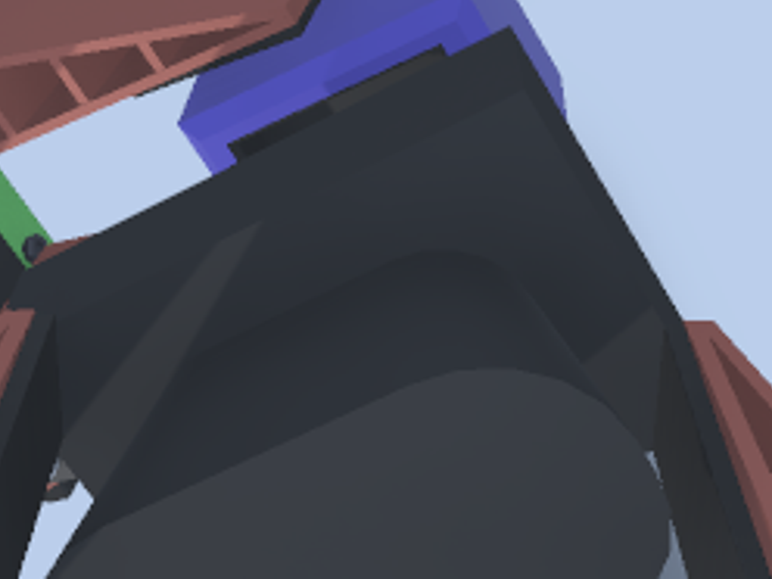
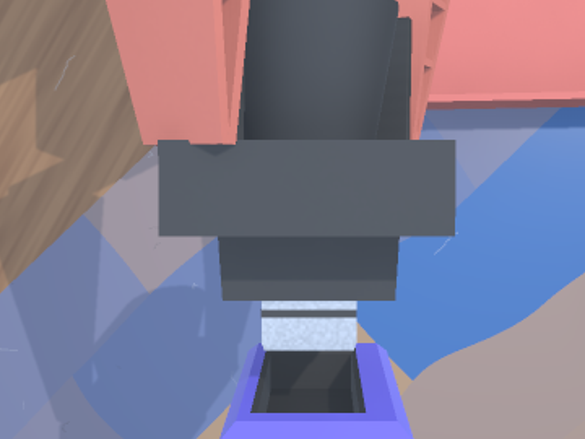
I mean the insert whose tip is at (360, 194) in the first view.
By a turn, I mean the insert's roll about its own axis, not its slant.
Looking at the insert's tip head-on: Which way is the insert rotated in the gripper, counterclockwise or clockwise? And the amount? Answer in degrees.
Clockwise, 30°
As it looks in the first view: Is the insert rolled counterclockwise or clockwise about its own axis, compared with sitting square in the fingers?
Counterclockwise
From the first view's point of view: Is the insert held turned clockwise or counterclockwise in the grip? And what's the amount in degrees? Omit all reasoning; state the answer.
Counterclockwise, 30°
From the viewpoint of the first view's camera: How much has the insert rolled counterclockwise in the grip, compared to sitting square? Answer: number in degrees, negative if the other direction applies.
30
